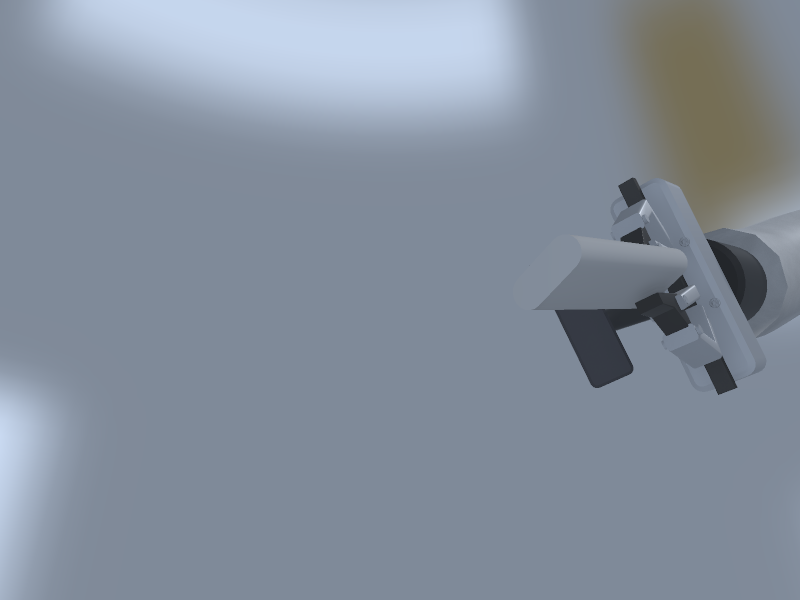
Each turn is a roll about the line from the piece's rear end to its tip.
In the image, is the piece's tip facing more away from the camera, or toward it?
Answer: Toward
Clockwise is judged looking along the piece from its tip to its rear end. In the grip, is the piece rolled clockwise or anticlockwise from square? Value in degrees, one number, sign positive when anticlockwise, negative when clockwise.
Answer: 17.1
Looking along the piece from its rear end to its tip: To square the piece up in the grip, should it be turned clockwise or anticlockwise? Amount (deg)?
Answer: Anticlockwise, 17.1°
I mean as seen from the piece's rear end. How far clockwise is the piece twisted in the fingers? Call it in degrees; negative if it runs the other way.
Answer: 17.1
